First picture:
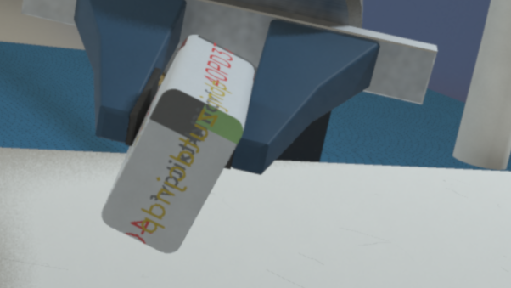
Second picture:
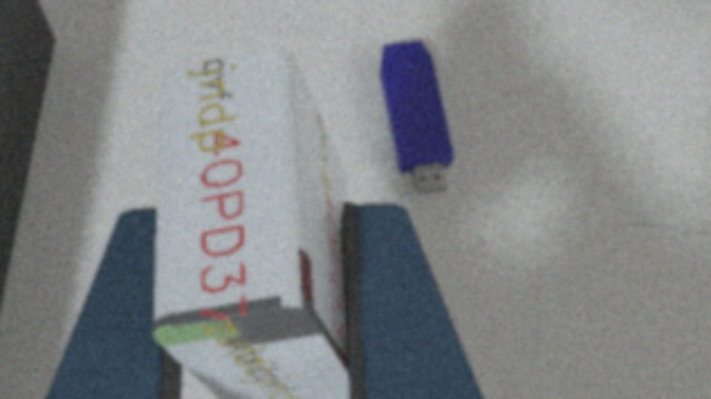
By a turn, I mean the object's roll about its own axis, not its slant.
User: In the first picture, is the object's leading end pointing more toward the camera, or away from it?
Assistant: Toward
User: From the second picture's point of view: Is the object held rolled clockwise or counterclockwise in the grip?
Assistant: Counterclockwise
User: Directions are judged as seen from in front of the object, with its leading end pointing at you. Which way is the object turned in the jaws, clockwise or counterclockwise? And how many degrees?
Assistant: 15° clockwise
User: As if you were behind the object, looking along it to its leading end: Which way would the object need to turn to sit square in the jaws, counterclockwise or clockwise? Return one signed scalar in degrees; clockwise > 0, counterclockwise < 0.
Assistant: 15
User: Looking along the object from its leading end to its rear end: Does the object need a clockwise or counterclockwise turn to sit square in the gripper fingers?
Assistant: Counterclockwise
